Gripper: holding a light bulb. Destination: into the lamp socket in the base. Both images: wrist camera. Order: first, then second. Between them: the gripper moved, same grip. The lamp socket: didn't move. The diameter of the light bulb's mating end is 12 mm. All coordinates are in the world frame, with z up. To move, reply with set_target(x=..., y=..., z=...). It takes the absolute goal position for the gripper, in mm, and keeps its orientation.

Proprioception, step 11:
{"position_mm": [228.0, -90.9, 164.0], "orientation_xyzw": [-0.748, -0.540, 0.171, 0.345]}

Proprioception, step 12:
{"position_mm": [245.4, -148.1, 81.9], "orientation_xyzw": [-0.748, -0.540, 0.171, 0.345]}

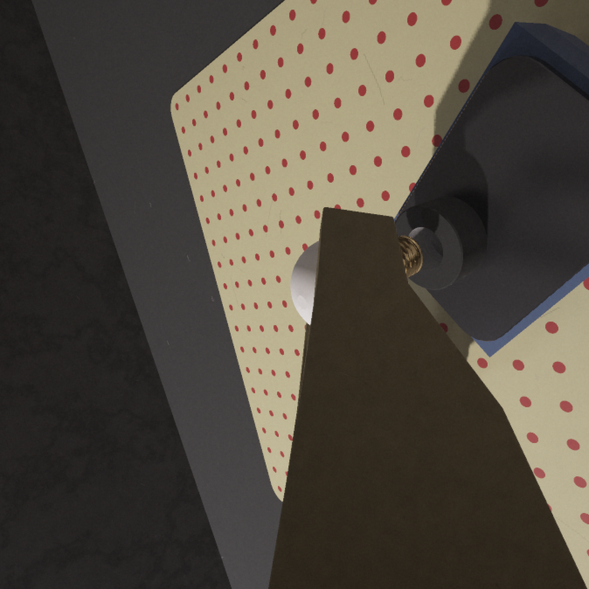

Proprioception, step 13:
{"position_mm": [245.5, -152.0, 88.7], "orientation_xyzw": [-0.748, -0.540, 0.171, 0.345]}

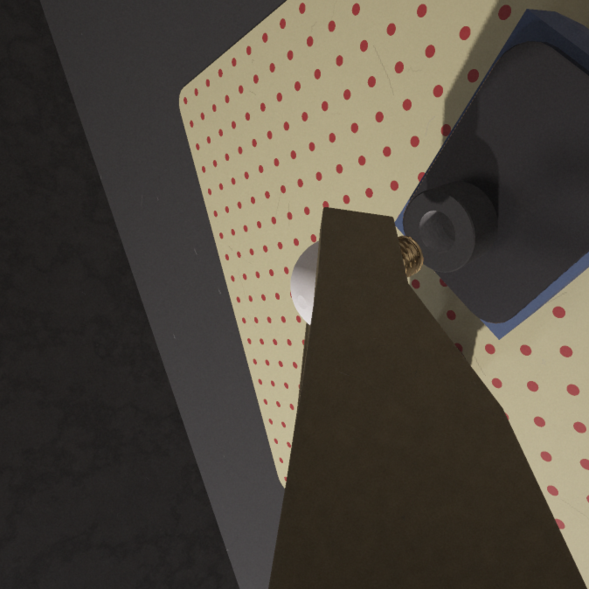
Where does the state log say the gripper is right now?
[245.5, -152.0, 88.7]
